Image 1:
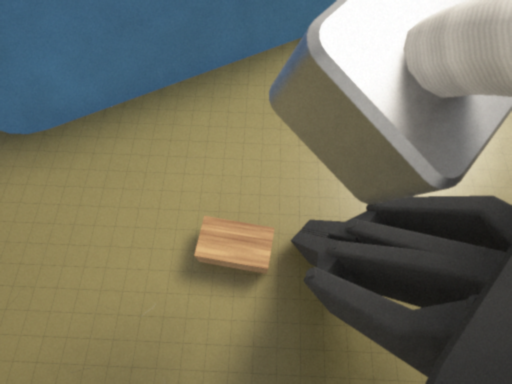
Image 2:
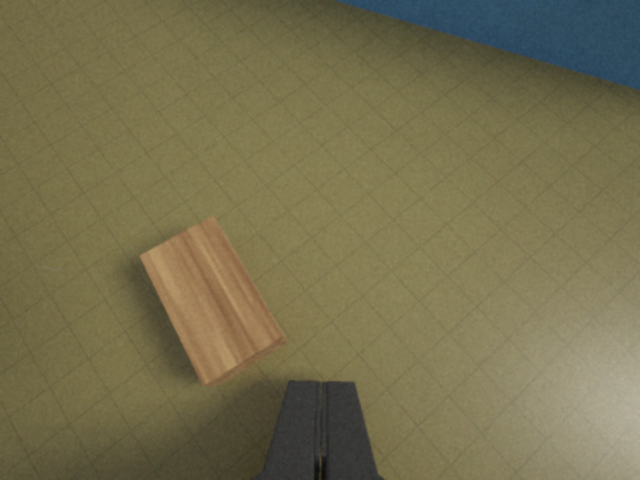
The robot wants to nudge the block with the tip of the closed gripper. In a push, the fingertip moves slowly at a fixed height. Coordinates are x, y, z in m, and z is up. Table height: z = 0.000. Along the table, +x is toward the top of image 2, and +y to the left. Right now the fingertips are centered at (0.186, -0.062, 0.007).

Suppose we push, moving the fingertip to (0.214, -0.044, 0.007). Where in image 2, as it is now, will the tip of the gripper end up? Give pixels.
(252, 297)

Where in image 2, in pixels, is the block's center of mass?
(216, 300)

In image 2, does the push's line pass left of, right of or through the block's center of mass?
Right of it

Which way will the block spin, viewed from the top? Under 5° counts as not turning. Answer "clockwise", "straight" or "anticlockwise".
anticlockwise

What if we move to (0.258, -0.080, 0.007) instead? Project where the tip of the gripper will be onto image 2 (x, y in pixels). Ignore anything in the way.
(379, 154)

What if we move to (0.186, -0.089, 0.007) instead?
(433, 413)

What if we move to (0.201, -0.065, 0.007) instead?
(332, 348)
